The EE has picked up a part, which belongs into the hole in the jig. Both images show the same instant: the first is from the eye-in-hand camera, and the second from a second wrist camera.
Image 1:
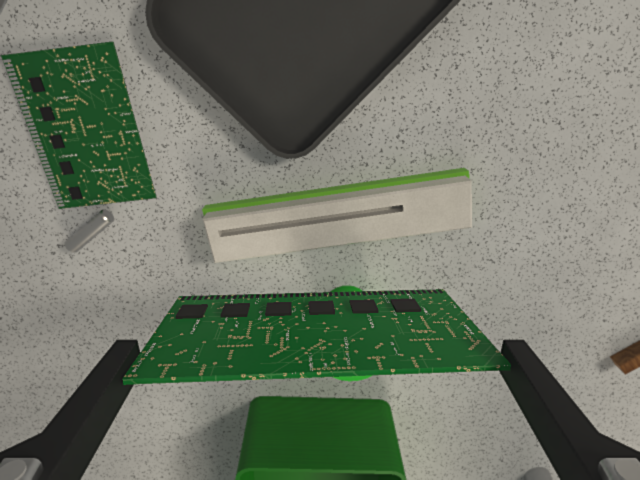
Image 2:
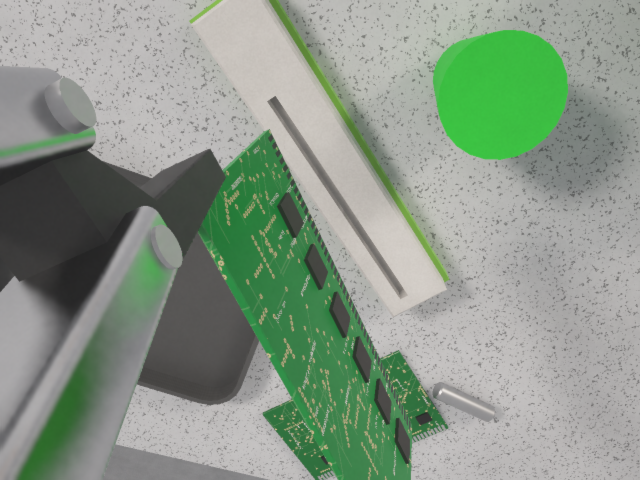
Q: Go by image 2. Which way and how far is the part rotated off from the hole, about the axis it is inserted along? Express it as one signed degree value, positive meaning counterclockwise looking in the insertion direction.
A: -8°
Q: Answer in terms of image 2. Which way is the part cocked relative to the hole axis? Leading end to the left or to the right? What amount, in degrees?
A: Right, 8 deg
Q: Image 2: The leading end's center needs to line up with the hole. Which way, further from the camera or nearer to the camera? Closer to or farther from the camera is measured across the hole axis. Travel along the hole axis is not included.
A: Further
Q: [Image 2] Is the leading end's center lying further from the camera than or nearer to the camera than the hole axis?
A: Nearer
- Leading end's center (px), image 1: [313, 294]
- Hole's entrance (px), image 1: [310, 221]
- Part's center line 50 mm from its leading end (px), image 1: [321, 374]
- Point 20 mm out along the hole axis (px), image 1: [309, 235]
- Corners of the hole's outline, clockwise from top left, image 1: [218, 230], [402, 204], [402, 211], [220, 237]
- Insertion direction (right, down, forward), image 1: [-0.01, -0.39, 0.92]
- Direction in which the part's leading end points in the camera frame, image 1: [-0.06, -0.26, 0.96]
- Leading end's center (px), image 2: [345, 293]
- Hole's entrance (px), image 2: [342, 205]
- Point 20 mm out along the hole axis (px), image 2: [343, 225]
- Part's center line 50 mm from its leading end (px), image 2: [312, 428]
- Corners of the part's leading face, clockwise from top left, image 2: [268, 140], [274, 138], [409, 418], [404, 419]
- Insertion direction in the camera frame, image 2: [0.03, -0.41, 0.91]
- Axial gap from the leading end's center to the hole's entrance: 72.6 mm
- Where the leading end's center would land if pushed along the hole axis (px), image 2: [343, 199]
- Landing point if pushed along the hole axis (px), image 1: [314, 223]
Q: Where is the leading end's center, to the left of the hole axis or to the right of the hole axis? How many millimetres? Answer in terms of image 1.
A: Right, 2.2 mm
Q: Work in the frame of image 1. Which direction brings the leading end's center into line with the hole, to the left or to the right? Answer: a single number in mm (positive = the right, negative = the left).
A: -2.2
